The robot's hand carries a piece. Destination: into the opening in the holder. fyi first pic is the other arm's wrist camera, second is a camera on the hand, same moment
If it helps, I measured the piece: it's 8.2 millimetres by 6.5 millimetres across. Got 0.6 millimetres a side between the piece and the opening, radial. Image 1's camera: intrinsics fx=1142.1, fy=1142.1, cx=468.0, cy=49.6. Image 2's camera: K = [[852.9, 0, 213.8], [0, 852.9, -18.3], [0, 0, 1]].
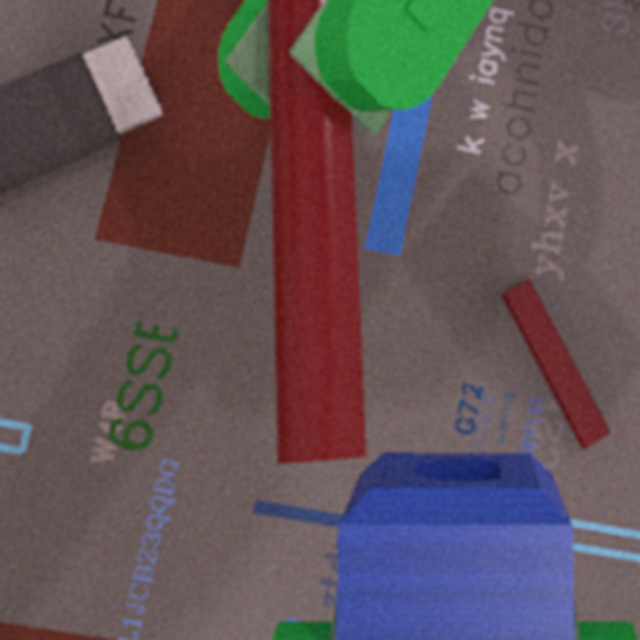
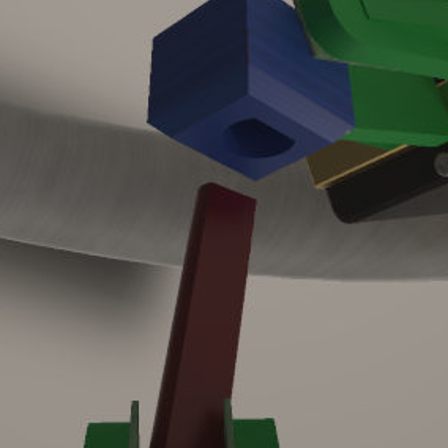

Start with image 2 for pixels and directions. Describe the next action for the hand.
Swing the piece's tail end 8° to the right and 3° further from the camera, pivoting on its tip. Roll it 19° clockwise, as seen from its tail end. Shift the piece 4.3 mm to the right and 11.7 mm nearer to the camera. Then push it straight in.
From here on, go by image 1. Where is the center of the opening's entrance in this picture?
[466, 469]
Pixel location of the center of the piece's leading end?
[328, 458]
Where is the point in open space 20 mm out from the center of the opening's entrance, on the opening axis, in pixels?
[467, 232]
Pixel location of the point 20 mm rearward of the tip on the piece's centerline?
[320, 212]
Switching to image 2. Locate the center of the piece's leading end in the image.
[226, 198]
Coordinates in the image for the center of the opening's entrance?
[258, 138]
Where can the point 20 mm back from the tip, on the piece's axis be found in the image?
[203, 346]
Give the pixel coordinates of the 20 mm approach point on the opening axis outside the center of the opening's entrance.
[264, 295]
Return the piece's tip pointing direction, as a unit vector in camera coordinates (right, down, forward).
[0.15, -0.70, 0.70]
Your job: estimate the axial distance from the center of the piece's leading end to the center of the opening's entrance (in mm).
1.9
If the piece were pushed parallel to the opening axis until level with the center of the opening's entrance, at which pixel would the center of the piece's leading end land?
[226, 185]
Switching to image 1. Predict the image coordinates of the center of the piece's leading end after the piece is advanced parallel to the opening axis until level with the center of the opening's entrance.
[327, 482]
